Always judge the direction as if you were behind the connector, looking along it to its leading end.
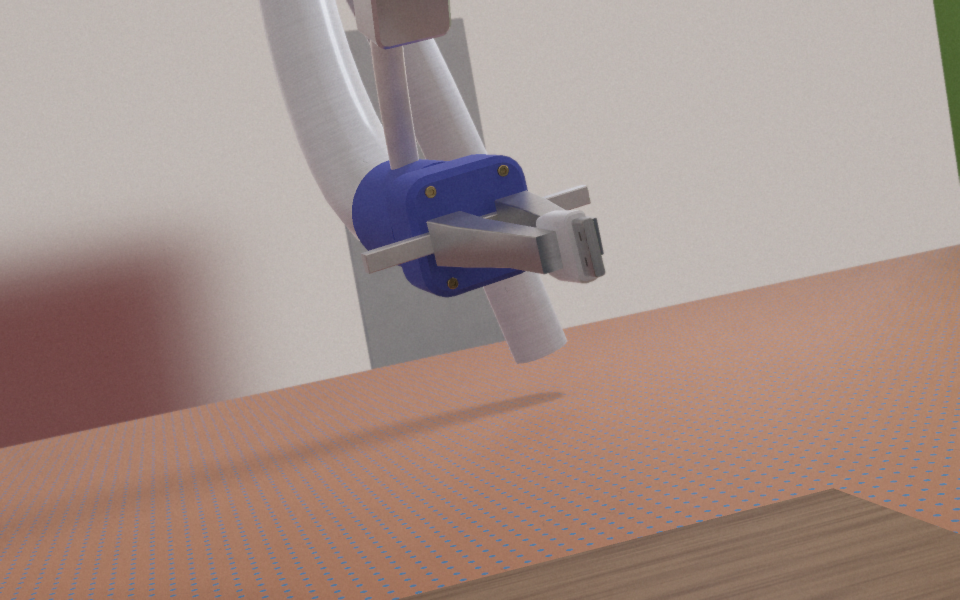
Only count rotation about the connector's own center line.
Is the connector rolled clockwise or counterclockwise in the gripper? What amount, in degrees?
0.0°
